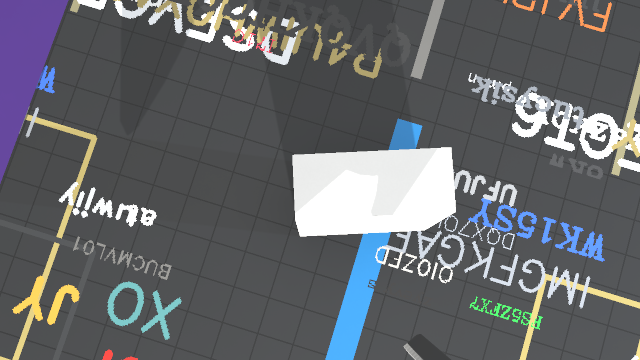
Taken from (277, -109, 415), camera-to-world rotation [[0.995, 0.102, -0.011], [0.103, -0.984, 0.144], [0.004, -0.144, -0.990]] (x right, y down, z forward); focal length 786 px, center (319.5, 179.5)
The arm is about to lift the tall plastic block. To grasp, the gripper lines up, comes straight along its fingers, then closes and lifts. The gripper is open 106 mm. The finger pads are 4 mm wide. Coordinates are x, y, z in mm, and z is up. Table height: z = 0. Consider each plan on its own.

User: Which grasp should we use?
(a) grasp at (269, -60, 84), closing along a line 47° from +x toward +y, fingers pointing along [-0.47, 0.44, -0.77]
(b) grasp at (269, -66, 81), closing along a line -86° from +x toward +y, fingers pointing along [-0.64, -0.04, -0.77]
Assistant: (b)
